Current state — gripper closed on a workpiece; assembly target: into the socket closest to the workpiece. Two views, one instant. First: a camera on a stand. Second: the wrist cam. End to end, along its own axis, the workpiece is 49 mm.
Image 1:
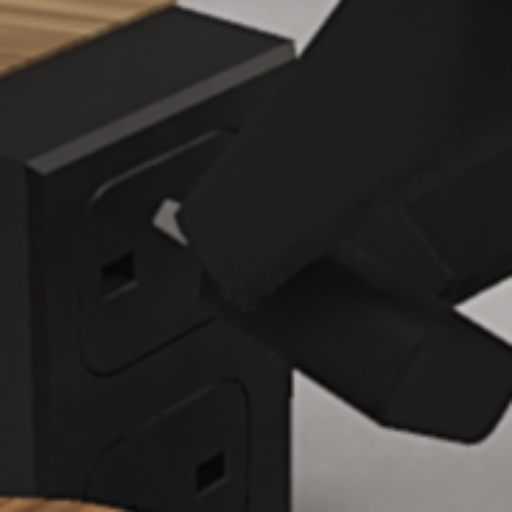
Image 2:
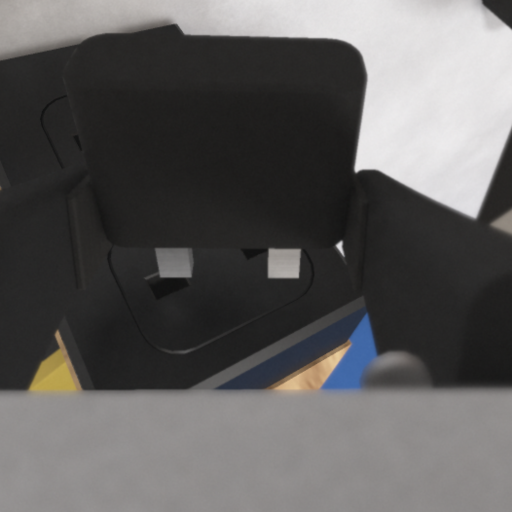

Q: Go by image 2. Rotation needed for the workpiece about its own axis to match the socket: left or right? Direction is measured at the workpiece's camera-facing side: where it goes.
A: right
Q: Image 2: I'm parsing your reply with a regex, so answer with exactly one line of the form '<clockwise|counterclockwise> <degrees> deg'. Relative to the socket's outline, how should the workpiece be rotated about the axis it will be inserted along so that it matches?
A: counterclockwise 32 deg
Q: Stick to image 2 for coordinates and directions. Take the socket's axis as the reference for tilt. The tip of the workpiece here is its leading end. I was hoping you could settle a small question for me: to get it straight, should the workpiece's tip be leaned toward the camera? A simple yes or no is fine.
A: No
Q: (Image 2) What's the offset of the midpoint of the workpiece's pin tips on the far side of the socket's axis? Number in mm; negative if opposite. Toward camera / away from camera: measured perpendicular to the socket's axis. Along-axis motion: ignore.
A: -5
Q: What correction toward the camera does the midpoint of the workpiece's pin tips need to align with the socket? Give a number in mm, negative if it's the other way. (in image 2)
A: -5
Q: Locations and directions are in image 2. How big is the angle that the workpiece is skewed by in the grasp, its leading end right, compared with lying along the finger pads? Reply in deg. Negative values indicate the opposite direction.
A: 0
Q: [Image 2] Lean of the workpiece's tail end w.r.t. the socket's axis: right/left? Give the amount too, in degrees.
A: left, 9°
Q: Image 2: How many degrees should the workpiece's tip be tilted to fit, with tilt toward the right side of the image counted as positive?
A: -9°
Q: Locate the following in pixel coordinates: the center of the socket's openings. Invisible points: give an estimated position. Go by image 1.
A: (167, 250)
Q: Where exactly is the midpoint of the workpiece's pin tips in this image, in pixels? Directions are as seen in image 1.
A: (199, 223)
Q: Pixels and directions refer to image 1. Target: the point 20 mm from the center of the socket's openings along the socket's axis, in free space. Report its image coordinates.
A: (269, 288)
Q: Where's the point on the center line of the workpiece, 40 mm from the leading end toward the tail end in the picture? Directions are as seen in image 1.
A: (409, 358)
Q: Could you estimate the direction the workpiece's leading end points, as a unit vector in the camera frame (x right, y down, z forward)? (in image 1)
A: [-0.72, -0.45, 0.53]
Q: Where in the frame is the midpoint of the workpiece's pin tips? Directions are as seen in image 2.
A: (230, 271)
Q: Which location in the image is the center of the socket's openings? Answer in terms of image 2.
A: (213, 261)
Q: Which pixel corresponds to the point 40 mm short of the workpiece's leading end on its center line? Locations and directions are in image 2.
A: (221, 109)
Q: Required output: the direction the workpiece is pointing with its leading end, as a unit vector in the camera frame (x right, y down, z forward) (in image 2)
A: [-0.04, 0.75, 0.66]
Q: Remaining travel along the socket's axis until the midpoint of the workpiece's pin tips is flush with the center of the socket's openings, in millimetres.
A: 6 mm
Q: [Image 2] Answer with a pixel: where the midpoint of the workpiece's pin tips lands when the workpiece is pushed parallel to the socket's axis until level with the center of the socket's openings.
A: (227, 285)
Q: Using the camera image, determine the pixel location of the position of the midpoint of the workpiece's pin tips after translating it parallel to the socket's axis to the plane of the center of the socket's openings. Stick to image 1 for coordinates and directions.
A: (167, 211)
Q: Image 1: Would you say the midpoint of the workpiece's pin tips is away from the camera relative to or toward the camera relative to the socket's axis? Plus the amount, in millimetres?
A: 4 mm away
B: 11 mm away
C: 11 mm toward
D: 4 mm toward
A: D
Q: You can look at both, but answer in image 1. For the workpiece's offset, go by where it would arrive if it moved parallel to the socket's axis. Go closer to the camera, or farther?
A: Farther.
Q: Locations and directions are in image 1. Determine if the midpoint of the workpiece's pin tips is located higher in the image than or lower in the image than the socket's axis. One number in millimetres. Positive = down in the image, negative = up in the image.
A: -6
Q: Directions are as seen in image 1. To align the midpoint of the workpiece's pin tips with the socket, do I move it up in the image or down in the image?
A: down
